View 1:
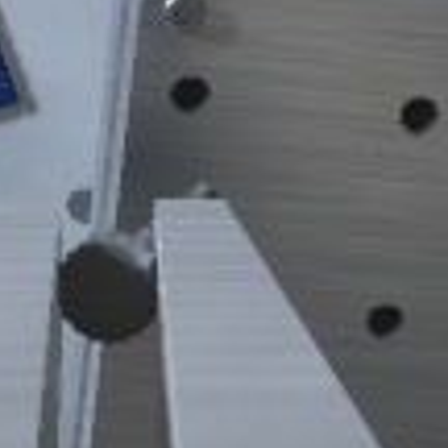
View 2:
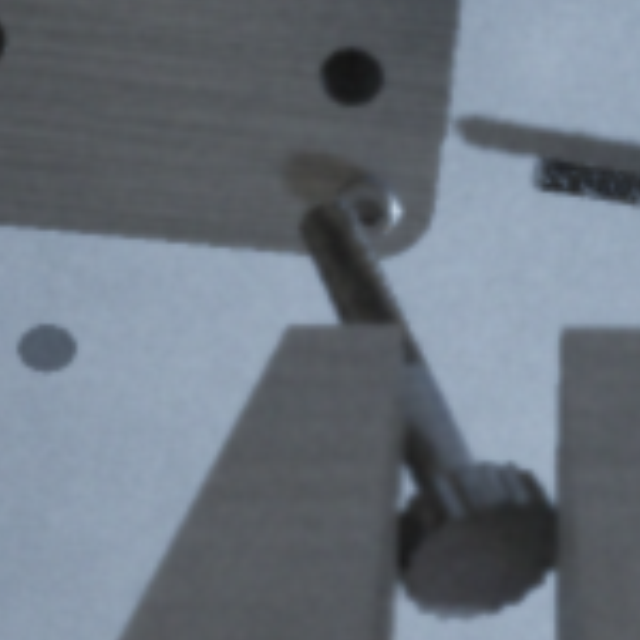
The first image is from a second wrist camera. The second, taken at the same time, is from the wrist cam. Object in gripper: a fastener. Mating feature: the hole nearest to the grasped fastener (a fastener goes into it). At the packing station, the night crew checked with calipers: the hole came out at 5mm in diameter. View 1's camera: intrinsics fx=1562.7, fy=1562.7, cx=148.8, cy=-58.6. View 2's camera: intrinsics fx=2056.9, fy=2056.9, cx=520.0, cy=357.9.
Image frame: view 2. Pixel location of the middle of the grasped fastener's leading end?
(326, 221)
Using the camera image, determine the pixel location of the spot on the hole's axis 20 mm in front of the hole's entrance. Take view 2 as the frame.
(334, 203)
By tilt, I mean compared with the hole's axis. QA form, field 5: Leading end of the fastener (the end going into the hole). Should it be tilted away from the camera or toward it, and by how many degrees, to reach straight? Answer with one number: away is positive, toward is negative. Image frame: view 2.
6°
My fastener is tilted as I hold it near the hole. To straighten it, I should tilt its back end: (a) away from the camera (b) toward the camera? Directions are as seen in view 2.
b
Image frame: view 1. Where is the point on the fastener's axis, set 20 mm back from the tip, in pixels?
(145, 254)
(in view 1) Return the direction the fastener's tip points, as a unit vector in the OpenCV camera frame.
[0.31, -0.11, 0.94]
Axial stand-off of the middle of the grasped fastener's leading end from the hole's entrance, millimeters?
26.1 mm
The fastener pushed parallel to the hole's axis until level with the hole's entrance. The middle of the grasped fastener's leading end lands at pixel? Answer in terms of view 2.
(350, 53)
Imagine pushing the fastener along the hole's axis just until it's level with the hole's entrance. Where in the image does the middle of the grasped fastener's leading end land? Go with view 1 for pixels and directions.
(190, 110)
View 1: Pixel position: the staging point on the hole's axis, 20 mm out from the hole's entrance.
(199, 159)
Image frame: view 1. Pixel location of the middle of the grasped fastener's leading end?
(203, 200)
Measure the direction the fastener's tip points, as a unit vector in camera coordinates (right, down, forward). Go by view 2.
[-0.34, -0.64, 0.69]
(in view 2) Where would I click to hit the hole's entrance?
(351, 77)
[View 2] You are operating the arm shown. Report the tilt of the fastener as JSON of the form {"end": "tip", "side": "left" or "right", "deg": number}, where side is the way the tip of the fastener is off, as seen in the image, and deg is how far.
{"end": "tip", "side": "left", "deg": 21}
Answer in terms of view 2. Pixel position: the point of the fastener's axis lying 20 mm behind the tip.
(420, 422)
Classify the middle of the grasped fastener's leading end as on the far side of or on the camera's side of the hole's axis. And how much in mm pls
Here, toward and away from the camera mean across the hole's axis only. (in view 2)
2.0 mm to the camera's side
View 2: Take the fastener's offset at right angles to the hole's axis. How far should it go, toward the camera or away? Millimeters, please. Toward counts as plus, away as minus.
-2.0 mm
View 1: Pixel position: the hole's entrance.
(190, 94)
